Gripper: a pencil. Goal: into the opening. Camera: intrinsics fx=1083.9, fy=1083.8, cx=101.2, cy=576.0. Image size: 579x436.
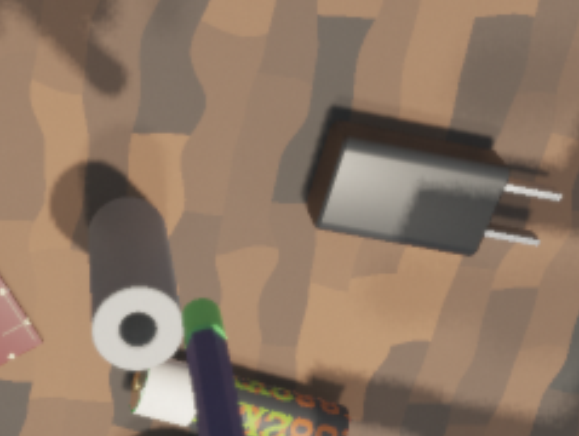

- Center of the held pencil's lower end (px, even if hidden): [200, 313]
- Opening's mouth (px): [137, 330]
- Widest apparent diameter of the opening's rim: 39 px
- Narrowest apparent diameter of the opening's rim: 35 px
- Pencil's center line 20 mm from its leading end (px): [209, 366]
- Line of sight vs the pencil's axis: 30°
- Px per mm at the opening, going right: 4.1
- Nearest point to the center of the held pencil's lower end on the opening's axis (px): [146, 409]
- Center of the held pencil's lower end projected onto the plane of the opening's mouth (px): [185, 240]
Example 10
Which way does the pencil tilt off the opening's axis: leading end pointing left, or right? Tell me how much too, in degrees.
1° right
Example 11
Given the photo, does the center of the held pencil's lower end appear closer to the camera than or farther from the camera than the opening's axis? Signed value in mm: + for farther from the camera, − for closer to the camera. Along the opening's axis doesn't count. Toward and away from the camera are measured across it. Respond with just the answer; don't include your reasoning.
-20.4
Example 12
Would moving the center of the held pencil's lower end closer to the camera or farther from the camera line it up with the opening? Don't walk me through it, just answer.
Farther
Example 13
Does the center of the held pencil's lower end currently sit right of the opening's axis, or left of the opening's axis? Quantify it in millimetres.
14.2 mm right
